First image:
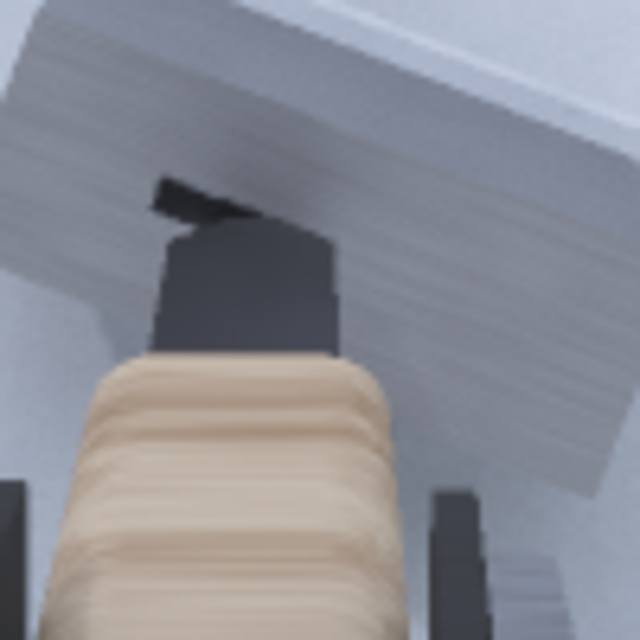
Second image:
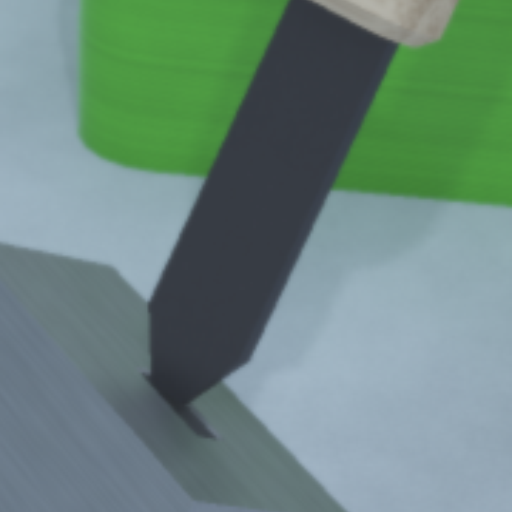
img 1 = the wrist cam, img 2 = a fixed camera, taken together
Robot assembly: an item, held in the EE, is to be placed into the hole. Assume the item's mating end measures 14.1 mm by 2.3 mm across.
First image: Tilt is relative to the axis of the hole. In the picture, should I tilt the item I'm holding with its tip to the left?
No
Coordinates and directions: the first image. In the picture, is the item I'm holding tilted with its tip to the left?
Yes
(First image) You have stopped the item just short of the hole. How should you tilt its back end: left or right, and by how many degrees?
Left, 2°
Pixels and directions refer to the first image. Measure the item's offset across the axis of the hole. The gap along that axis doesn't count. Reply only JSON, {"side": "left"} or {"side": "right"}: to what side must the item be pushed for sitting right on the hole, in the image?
{"side": "left"}
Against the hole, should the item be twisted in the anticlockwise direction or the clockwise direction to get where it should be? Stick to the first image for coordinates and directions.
clockwise
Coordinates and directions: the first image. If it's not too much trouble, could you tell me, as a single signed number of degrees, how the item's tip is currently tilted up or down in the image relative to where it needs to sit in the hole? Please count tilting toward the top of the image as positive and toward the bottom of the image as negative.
+4°
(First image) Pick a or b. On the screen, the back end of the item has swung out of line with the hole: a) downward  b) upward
a
